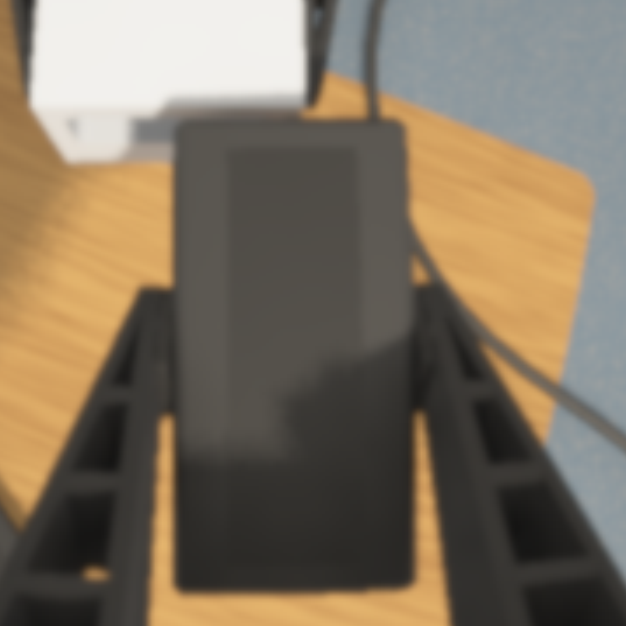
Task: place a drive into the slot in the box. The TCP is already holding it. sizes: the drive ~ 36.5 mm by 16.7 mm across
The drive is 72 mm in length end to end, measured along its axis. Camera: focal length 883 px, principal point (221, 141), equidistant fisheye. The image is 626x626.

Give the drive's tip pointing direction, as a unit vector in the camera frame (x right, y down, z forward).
[0.00, -0.97, 0.26]
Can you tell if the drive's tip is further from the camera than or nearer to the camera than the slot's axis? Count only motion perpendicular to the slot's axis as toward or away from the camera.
Nearer
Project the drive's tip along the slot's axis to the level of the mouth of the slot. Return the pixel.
(287, 103)
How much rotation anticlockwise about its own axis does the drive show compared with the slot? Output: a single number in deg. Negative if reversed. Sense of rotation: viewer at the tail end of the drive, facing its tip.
2
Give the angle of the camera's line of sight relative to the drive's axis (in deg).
74°
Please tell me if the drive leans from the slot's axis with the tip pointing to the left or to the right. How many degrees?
0°
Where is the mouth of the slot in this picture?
(172, 131)
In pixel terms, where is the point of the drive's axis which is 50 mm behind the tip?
(292, 446)
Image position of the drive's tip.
(288, 130)
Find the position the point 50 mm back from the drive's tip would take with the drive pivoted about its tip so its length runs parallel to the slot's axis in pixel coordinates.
(292, 446)
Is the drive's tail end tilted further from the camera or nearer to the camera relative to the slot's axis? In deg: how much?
0°
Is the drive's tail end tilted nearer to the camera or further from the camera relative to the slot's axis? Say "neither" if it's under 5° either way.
neither
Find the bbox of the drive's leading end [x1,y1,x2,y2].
[180, 117, 399, 142]
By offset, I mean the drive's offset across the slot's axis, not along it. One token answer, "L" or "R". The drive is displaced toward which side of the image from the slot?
R
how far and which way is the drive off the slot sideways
20 mm right
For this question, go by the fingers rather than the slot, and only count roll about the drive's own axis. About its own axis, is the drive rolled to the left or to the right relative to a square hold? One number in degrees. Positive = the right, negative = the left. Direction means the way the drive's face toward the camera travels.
0
